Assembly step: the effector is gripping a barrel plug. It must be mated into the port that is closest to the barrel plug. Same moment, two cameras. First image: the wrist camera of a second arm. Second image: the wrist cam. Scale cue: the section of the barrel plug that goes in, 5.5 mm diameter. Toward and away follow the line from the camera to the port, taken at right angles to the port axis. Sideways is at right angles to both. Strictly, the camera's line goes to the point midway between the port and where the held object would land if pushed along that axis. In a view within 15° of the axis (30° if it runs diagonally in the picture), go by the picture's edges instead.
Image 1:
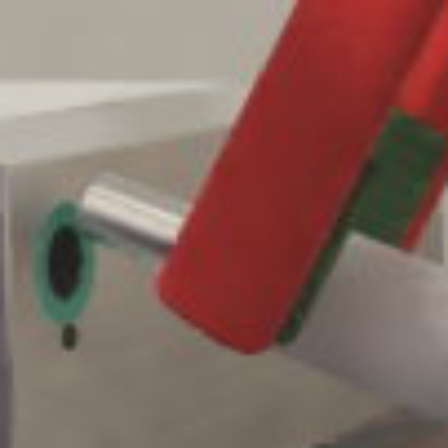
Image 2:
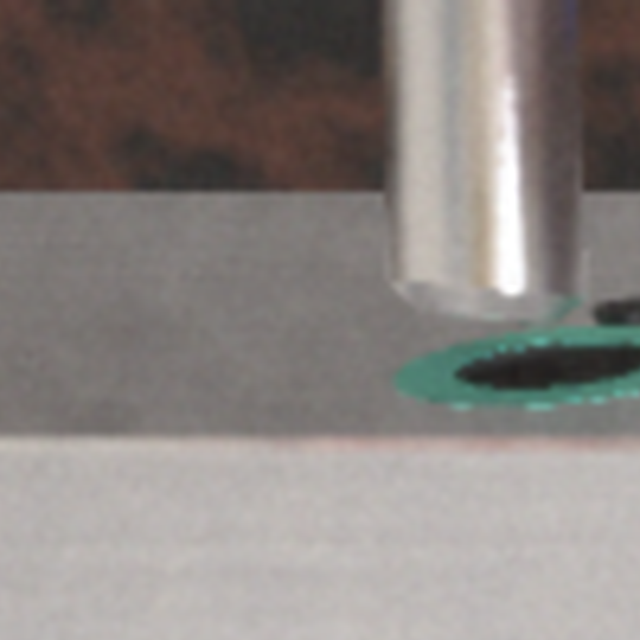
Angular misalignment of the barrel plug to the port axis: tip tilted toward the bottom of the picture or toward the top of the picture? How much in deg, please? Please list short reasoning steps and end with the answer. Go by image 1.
Tip at (90,202)
30 mm back along its center line: (416,333)
If it were straight, that would be at (442,209)
The difference has a component of 124.9 px toward the bottom of the picture
At about 13.75 px/mm, that's 124.9 / 13.75 = 9.1 mm
Its rear end leans asin(9.1 / 30) = 18° that way, so its tip points toward the top of the picture
So: up, 18 degrees
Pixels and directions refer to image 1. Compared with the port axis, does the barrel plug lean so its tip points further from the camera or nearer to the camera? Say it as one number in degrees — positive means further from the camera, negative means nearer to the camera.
3
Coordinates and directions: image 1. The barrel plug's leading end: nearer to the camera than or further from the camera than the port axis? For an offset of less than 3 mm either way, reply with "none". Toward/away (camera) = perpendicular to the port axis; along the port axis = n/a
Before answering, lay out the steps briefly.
Image 1: tip at (90,202), port at (65,263)
Image 2: tip at (487,317), port at (557,365)
Let g be the gap along the axis, d the offset away from image 1's camera, and s the offset downward in image 1
s ≈ -4.8 mm
In image 1 it looks 1.9 mm out along the axis: 0.87 g + 0.49 d + 0.01 s = 1.9
In image 2 it looks -1.7 mm across the axis (right is positive): -0.85 d + 0.52 s = -1.7
Solving: g = 2.8 mm, d = -0.9 mm
So: none
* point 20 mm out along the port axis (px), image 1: (291,269)
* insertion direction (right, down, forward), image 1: [-0.89, 0.07, 0.46]
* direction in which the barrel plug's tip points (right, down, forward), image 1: [-0.82, -0.22, 0.53]
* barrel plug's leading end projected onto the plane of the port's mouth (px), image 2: (509,407)
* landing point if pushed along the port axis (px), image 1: (60,202)
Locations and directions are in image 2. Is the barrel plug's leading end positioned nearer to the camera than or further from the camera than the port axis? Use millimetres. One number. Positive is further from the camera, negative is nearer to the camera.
-4.6
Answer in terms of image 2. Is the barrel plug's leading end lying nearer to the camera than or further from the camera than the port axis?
nearer
